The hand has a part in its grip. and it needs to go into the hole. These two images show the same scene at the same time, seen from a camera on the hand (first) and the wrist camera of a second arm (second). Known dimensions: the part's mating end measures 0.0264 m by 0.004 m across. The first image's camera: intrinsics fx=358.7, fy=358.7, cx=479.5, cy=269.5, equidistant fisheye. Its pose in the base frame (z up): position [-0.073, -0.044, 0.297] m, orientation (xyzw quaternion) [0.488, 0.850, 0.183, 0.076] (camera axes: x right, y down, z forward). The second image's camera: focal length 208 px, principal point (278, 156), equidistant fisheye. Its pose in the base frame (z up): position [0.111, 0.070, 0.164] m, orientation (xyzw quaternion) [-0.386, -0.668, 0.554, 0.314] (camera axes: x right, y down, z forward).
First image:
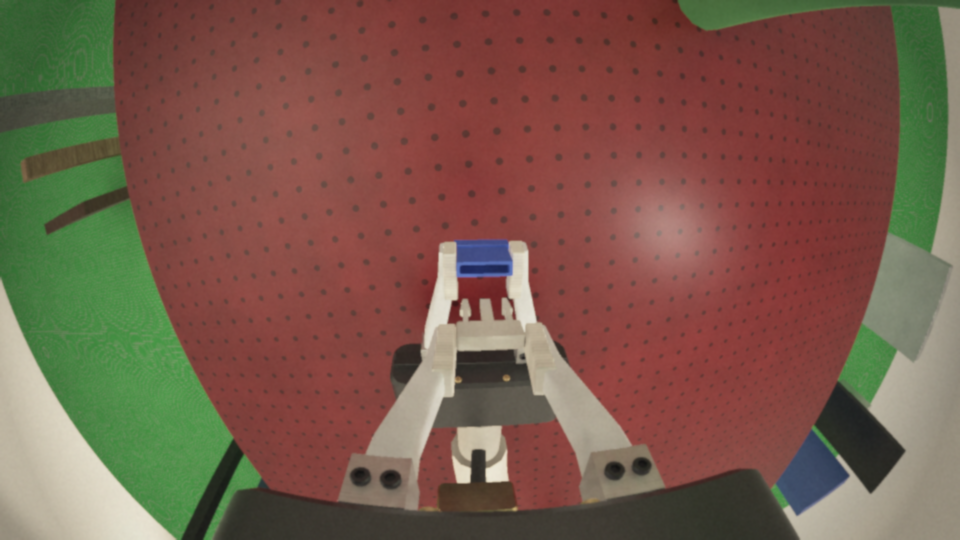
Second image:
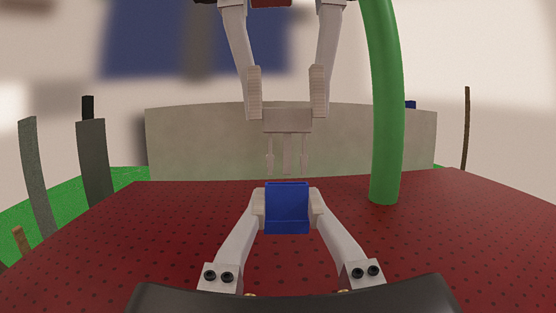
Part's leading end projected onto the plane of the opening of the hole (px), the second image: (286, 189)
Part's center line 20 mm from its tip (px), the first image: (487, 320)
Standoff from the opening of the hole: 10.5 mm
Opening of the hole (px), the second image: (286, 183)
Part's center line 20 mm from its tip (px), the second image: (287, 142)
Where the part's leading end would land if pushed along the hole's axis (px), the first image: (483, 293)
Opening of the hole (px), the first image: (484, 269)
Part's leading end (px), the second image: (286, 174)
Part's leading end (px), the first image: (484, 301)
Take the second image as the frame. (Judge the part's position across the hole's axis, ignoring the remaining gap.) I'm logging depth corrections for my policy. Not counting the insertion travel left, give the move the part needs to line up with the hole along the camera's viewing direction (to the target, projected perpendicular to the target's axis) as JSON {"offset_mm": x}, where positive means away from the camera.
{"offset_mm": 14.7}
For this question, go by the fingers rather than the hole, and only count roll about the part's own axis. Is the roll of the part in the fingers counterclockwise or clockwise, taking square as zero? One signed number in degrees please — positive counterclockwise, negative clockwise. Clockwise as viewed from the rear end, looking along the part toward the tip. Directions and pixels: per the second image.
0.0
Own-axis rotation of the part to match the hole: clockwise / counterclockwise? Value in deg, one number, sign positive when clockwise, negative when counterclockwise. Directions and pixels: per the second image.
0.0
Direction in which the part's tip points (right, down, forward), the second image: [0.00, 0.99, 0.16]
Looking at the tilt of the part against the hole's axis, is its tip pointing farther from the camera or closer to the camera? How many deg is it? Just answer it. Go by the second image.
0.1° farther
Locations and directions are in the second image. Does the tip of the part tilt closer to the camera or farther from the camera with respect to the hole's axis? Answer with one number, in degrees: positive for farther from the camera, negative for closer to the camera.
0.1
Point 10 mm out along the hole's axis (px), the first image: (486, 276)
